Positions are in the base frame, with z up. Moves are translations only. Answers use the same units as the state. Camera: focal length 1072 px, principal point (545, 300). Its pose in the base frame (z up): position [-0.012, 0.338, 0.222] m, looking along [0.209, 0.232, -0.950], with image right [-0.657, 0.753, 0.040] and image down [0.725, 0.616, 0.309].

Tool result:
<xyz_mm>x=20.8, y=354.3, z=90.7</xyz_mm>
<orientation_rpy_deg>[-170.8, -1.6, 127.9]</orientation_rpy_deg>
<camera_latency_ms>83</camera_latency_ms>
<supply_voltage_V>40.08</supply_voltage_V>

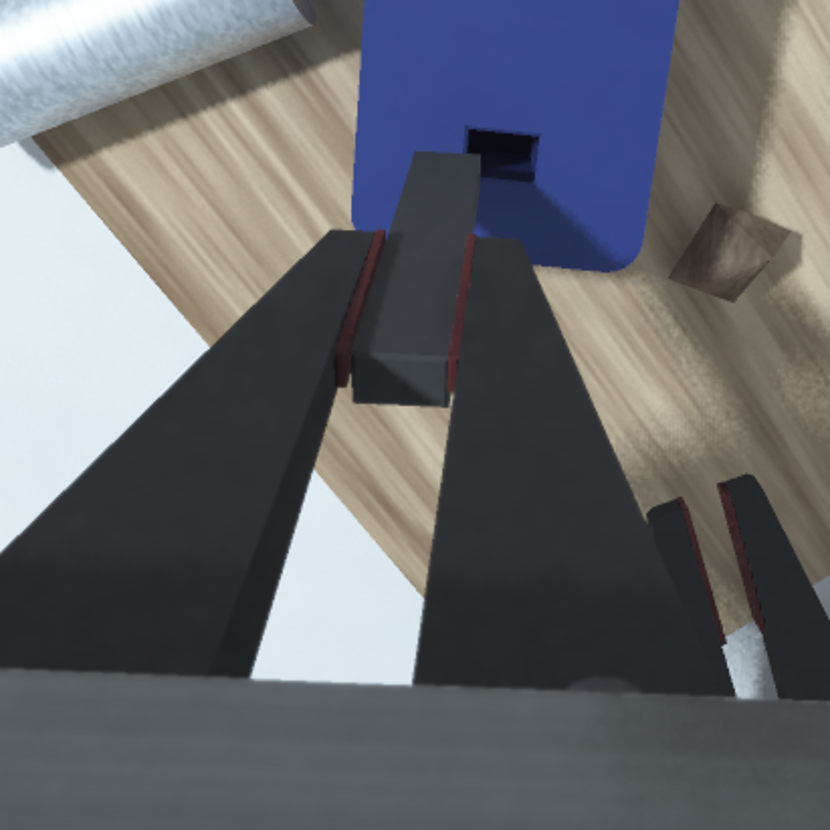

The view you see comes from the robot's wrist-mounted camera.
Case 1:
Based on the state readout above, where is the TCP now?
x=20.8, y=354.3, z=90.7
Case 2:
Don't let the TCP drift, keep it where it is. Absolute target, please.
x=20.8, y=354.3, z=90.7
